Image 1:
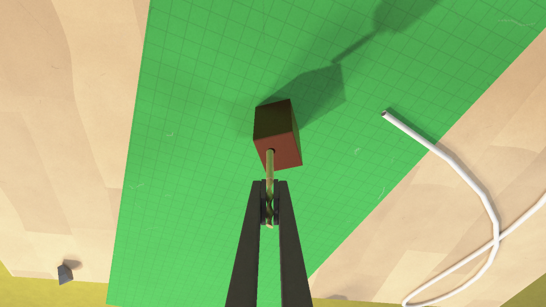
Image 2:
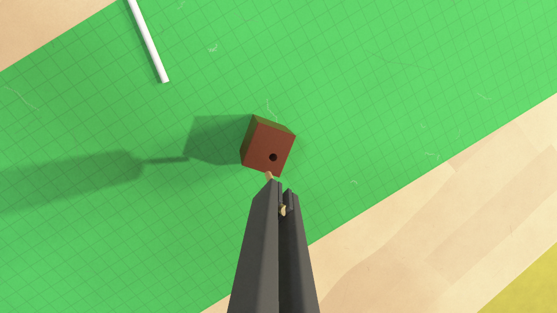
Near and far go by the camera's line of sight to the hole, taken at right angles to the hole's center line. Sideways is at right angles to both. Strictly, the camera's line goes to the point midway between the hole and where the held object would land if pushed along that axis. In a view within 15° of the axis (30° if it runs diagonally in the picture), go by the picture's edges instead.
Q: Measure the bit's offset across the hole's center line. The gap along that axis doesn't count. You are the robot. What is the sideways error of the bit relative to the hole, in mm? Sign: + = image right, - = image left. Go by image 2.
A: -7.2 mm

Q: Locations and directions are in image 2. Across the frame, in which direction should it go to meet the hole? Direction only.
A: right

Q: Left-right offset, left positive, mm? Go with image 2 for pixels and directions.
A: 7.2 mm

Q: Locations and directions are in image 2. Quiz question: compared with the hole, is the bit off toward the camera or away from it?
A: Away from it

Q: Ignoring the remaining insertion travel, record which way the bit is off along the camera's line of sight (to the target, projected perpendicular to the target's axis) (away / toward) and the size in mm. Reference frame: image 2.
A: Away, 4.8 mm

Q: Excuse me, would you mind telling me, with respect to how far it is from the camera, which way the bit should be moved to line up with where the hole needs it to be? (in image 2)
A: Nearer the camera
